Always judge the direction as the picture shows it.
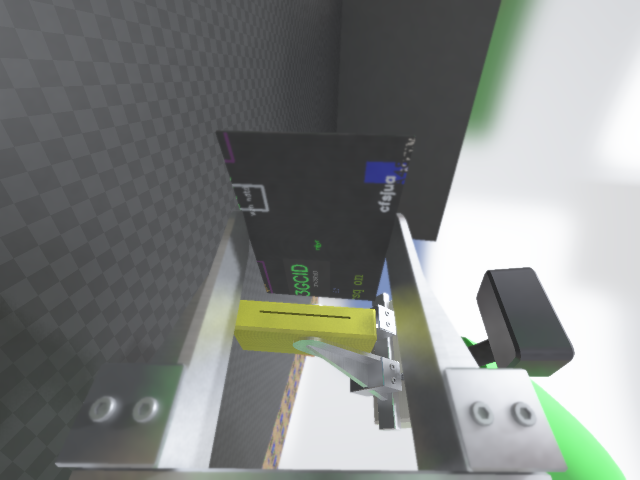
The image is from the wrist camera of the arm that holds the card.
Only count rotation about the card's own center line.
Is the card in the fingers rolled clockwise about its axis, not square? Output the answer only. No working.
Yes

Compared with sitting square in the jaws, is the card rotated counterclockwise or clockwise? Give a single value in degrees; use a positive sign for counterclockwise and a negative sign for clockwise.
-5
